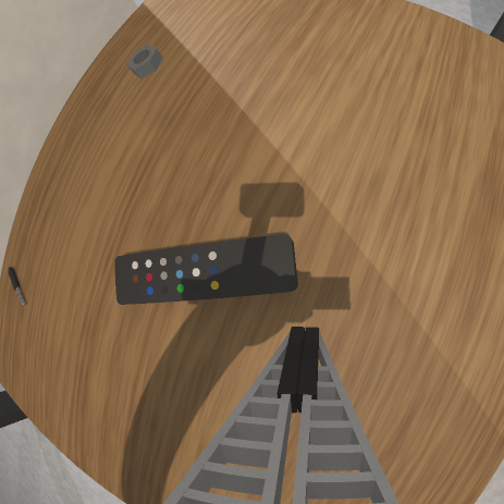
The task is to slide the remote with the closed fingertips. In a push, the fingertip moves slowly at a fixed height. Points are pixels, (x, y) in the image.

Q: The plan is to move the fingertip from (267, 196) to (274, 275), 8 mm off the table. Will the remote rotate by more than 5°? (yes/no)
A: yes
